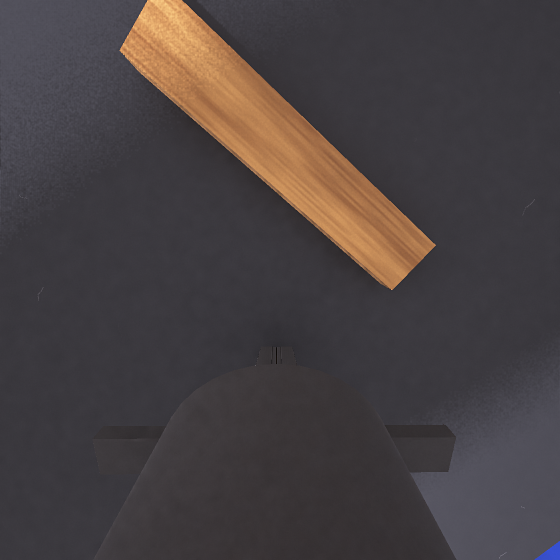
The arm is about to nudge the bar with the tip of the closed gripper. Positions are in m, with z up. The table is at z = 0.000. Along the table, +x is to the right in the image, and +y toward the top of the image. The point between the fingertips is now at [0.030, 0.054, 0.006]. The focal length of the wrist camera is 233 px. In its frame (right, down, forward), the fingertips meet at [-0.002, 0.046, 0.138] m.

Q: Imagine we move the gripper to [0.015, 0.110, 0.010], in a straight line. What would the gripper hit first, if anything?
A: Nothing

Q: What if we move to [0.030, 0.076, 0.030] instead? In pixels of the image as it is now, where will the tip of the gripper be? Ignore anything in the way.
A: [276, 342]

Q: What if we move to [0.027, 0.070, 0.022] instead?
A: [271, 346]

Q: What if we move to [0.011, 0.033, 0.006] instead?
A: [245, 387]

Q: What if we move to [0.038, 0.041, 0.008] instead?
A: [291, 378]

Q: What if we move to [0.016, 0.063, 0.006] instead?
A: [253, 342]
